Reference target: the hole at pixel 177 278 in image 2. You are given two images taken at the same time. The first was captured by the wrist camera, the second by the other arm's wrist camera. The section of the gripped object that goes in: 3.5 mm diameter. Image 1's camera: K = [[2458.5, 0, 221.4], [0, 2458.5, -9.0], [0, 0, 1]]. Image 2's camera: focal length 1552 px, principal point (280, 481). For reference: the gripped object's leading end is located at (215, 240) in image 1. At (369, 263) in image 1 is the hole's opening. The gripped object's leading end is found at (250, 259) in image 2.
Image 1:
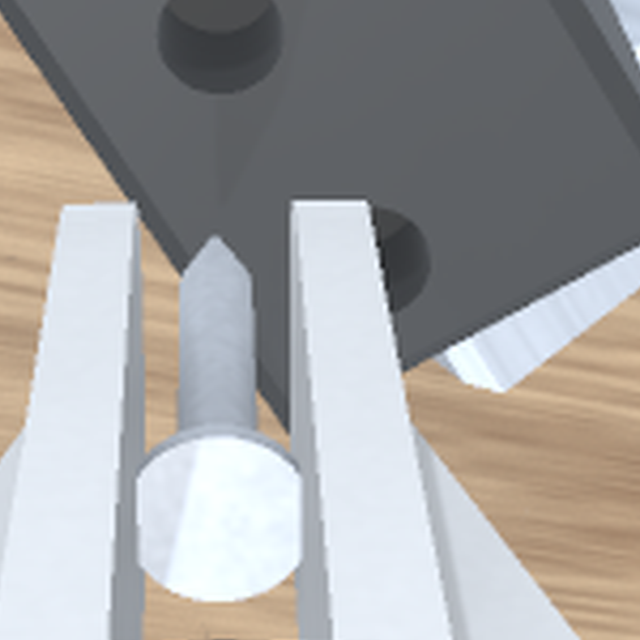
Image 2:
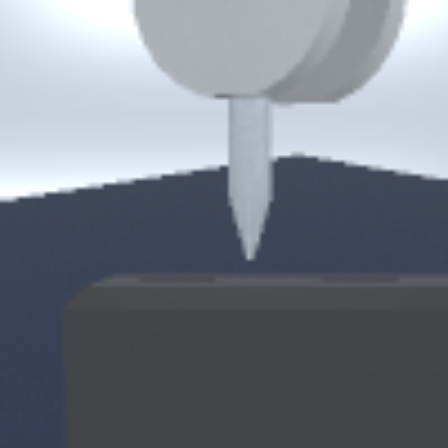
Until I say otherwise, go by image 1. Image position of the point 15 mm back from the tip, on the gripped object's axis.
(217, 385)
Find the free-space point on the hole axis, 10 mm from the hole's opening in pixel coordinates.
(383, 356)
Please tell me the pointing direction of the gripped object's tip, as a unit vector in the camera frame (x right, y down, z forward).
[-0.01, -0.34, 0.94]
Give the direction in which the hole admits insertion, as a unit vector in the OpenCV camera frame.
[-0.01, -0.34, 0.94]
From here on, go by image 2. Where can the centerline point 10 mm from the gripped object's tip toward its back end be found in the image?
(249, 138)
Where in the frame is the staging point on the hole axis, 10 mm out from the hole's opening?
(176, 152)
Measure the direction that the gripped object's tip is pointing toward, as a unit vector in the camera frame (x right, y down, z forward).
[0.00, 0.98, 0.17]
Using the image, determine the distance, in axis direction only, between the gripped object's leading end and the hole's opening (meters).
0.0013
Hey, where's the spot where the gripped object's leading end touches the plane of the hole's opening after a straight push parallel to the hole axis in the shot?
(250, 275)
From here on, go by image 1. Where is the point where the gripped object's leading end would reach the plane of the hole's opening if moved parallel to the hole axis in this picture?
(214, 229)
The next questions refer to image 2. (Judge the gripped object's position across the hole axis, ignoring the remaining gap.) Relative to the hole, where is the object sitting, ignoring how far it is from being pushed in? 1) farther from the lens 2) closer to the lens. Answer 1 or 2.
1
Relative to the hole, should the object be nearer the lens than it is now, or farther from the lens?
Nearer
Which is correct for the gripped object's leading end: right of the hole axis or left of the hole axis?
Right
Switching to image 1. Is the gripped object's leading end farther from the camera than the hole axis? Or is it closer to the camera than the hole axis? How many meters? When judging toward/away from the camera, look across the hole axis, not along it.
0.0026 m closer
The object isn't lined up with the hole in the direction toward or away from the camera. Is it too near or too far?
Too near
